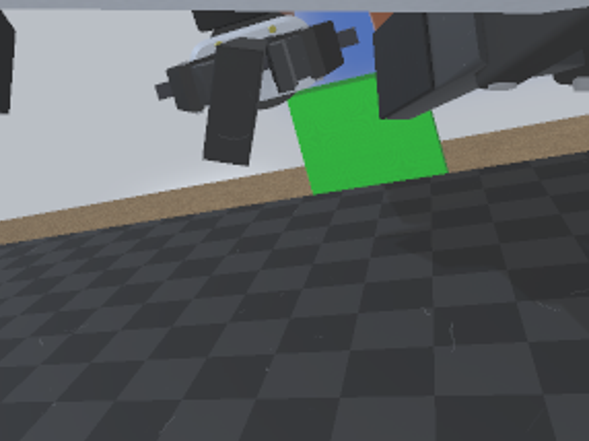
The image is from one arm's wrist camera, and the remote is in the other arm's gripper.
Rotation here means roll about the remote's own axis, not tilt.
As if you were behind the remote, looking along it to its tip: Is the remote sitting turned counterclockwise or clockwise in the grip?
Counterclockwise

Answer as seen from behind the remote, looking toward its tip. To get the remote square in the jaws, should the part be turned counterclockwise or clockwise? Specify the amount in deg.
Clockwise, 23.6°

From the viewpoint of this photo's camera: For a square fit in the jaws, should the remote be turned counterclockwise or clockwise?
Counterclockwise

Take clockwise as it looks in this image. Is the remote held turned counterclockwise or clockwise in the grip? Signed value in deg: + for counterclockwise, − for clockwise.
-23.6
